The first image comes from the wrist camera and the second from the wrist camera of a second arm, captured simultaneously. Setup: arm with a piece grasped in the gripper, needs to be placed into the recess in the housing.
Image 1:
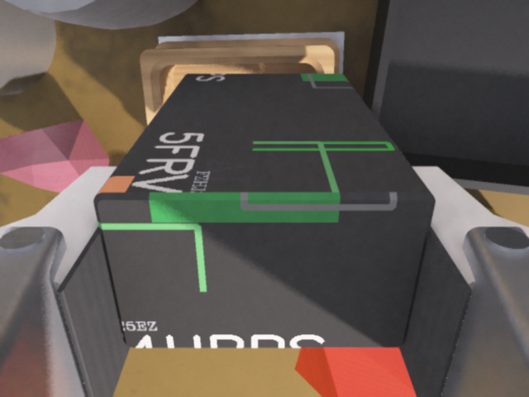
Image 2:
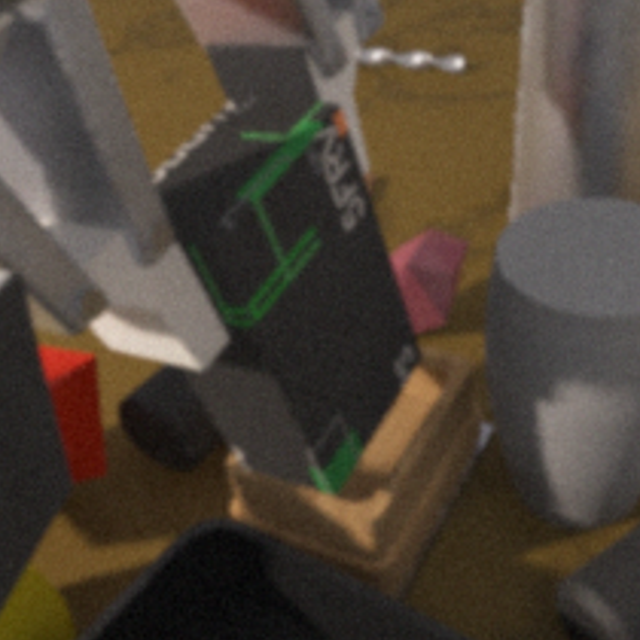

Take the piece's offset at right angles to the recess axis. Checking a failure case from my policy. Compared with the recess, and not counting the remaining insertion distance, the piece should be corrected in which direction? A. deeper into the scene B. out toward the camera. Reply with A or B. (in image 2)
A
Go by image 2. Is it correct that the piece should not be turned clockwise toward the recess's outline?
Yes
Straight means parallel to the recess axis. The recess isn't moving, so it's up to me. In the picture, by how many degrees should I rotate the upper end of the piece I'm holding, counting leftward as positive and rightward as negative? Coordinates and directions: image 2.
-11°
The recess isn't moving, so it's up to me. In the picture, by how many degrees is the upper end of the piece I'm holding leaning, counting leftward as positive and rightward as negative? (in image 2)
11°
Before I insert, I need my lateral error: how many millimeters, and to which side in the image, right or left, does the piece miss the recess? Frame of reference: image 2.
4.7 mm, left
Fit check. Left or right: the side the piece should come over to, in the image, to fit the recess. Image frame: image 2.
Right
